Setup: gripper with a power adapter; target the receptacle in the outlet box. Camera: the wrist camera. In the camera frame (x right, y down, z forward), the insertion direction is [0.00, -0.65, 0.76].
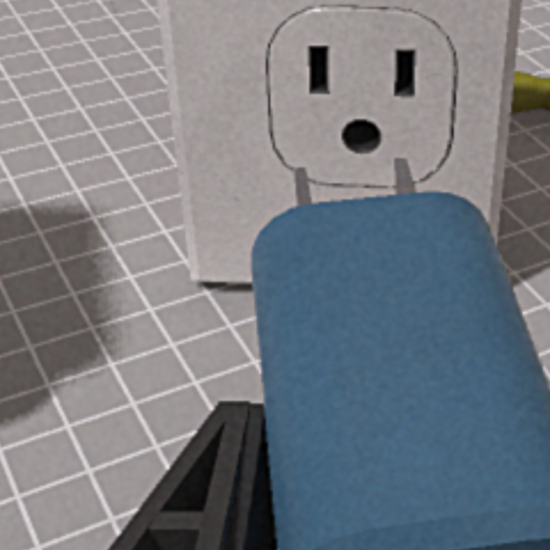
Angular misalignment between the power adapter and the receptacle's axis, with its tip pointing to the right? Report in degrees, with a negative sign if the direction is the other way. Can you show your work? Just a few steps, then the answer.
Tip at (352, 215)
50 mm back along its center line: (418, 510)
If it were straight, that would be at (327, 514)
The difference has a component of 90.5 px to the right
At about 10.4 px/mm, that's 90.5 / 10.4 = 8.7 mm
Its back end leans asin(8.7 / 50) = 10° that way, so its tip points to the left
=> -10

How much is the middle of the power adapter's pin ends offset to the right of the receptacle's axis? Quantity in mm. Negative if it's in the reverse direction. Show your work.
Tip at (352, 215), receptacle at (361, 102)
Gap along the axis ≈ 29.5 mm
Pushed straight in, it lands at (362, 103)
Its miss has a component of 0.4 px to the right
Scale that way ≈ 6.65 px/mm
Offset = 0.4 / 6.65 = 0.1 mm
=> +0.1

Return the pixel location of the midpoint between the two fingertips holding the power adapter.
(423, 463)

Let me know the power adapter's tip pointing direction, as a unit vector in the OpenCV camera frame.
[-0.17, -0.64, 0.75]

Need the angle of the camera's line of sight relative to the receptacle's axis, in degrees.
29

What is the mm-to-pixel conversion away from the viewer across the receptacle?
5.9

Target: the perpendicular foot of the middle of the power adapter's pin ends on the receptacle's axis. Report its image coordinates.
(352, 214)
